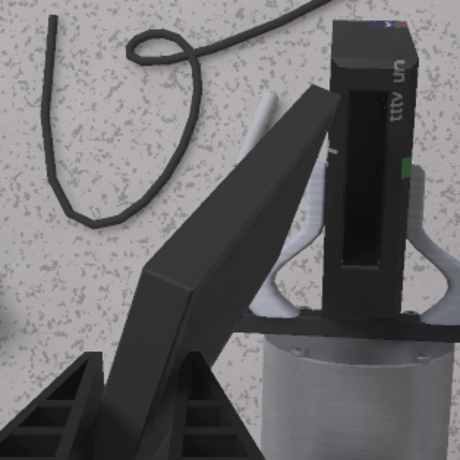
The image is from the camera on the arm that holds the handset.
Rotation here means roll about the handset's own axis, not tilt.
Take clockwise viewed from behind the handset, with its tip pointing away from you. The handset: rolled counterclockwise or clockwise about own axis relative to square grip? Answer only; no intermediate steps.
clockwise
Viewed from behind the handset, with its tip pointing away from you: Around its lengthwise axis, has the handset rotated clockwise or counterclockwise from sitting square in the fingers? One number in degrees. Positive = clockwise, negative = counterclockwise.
19
